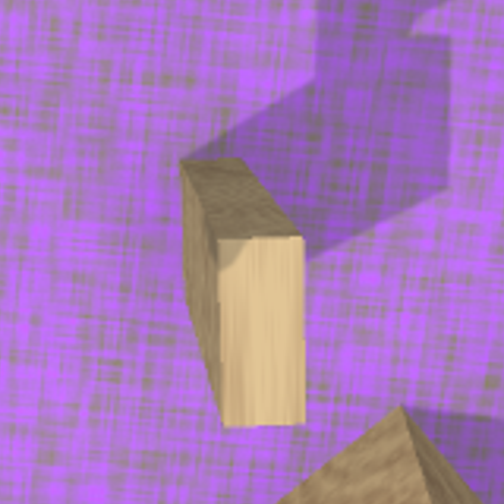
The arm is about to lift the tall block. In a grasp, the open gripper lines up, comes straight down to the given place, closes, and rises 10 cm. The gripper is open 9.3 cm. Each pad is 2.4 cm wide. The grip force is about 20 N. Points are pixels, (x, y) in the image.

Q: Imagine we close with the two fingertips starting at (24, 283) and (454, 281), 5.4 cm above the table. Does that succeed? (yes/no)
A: yes
